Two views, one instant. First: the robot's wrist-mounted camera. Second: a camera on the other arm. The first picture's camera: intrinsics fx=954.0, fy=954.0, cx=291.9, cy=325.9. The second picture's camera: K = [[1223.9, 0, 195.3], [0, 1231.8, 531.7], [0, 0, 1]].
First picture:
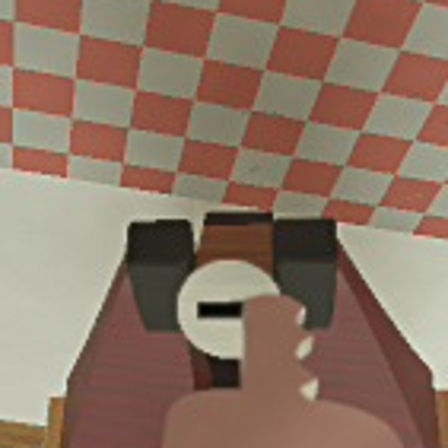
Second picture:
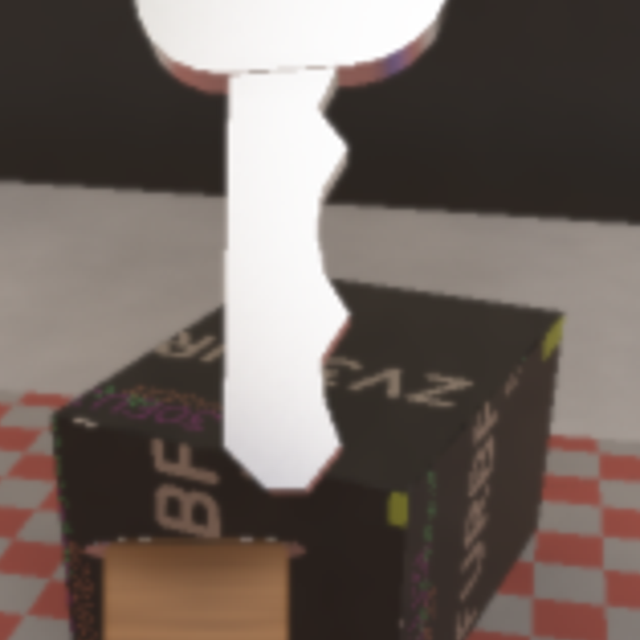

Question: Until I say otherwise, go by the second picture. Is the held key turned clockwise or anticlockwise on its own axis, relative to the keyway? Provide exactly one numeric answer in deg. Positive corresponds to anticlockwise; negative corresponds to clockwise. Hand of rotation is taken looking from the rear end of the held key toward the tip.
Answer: -10.2
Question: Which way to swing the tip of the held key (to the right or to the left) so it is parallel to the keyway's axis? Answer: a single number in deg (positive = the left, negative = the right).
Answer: -1.1
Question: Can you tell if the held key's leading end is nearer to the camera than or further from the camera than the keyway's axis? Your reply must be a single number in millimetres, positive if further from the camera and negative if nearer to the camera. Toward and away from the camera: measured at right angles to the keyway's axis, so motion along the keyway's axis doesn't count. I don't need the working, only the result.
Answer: 3.1
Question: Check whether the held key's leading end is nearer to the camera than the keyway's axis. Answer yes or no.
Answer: No
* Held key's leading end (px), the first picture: (276, 302)
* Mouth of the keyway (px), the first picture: (230, 309)
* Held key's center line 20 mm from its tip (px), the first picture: (279, 366)
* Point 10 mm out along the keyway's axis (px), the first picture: (226, 338)
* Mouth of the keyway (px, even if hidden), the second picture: (195, 551)
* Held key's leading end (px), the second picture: (287, 491)
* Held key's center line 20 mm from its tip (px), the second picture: (290, 216)
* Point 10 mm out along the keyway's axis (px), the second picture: (195, 405)
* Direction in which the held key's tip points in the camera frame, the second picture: [-0.02, 0.99, -0.13]
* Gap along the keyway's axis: 4.6 mm
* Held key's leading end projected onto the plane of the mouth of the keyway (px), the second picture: (288, 556)
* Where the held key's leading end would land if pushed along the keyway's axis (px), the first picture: (275, 290)
